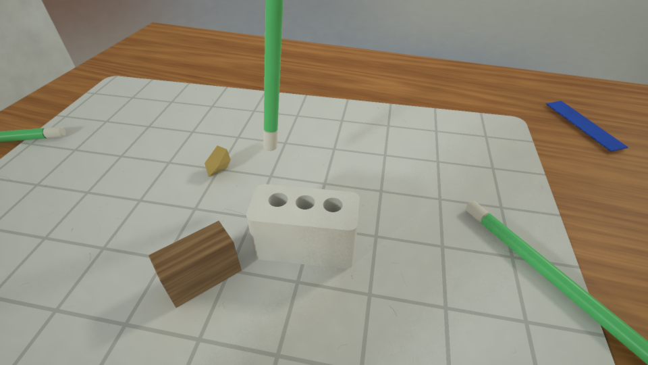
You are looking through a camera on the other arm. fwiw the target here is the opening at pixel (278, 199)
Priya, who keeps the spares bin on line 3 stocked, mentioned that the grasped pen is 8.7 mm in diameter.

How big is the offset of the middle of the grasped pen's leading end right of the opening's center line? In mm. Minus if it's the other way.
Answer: -0.8

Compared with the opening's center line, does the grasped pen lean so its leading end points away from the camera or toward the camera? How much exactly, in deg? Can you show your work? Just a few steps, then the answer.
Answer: Leading end at [270, 148]
50 mm back along its center line: [272, 73]
If it were straight, that would be at [260, 76]
The difference has a component of 3.2 px away from the camera
At about 0.86 px/mm, that's 3.2 / 0.86 = 3.7 mm
Its rear end leans asin(3.7 / 50) = 4° that way, so its leading end points toward the camera
So: toward, 4 degrees

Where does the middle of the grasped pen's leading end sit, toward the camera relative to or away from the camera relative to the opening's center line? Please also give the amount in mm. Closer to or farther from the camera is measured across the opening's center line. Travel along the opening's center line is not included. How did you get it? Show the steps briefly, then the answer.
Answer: Leading end at [270, 148], opening at [278, 199]
Gap along the axis ≈ 3.7 mm
Pushed straight in, it lands at [270, 152]
Its miss has a component of 47.5 px away from the camera
Scale that way ≈ 1.1 px/mm
Offset = 47.5 / 1.1 = 43.2 mm
So: away, 43.2 mm

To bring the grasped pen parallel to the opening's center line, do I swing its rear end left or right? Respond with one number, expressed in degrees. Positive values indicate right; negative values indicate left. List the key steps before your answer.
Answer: Leading end at [270, 148]
50 mm back along its center line: [272, 73]
If it were straight, that would be at [260, 76]
The difference has a component of 11.8 px right
At about 1.82 px/mm, that's 11.8 / 1.82 = 6.5 mm
Its rear end leans asin(6.5 / 50) = 7° that way, so its leading end points left
So: -7
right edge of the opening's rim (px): [287, 198]
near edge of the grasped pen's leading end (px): [270, 150]
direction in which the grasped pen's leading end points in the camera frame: [-0.12, 0.78, 0.62]
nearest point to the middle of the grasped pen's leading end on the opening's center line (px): [277, 195]
